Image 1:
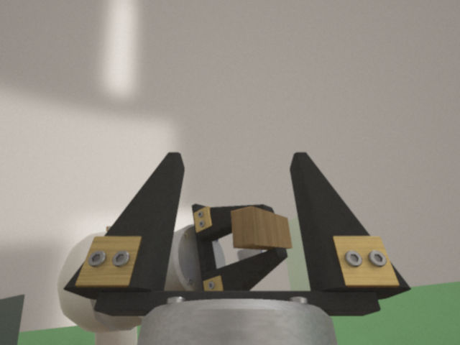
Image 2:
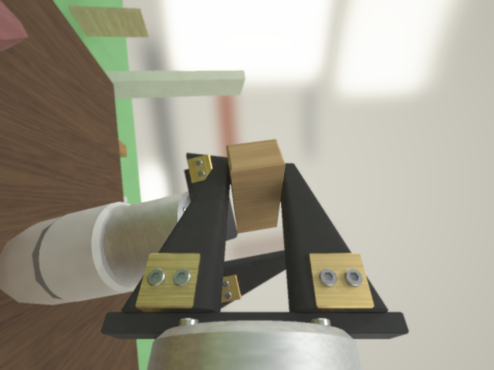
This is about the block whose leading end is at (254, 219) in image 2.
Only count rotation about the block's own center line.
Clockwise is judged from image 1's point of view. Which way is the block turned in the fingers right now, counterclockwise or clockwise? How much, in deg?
Clockwise, 11°
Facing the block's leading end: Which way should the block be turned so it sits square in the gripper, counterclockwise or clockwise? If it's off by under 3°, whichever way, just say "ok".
Counterclockwise
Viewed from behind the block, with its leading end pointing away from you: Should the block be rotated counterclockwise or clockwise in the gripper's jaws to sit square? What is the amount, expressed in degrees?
Clockwise, 11°
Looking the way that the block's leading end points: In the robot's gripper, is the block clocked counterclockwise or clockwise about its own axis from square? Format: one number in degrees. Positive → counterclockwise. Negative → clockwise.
11
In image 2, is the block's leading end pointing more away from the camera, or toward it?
Away
